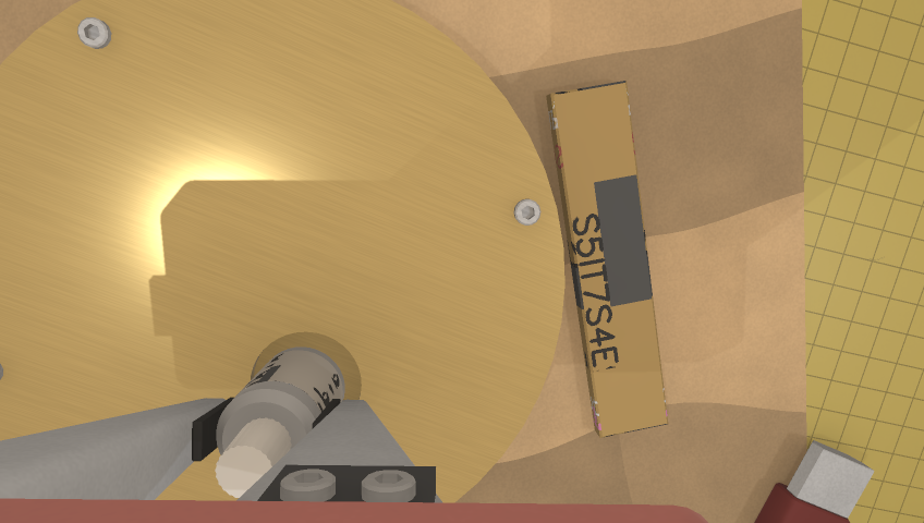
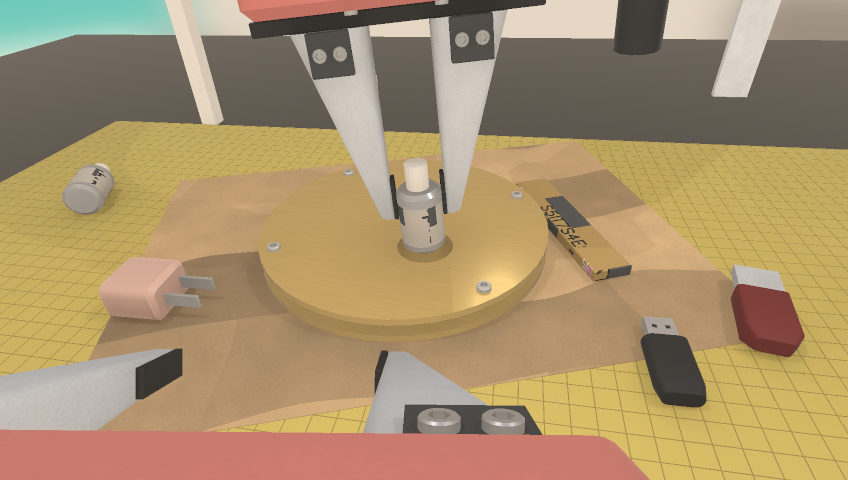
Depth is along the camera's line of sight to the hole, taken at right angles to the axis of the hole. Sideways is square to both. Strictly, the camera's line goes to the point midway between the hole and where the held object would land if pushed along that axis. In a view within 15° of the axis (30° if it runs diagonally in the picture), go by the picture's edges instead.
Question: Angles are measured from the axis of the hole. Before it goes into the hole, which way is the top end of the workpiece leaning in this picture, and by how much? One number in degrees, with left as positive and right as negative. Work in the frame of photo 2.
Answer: 4°

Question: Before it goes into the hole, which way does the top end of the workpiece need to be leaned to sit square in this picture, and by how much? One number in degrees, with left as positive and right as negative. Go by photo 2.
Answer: -4°

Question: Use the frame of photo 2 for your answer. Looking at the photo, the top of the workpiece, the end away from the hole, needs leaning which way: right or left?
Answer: right
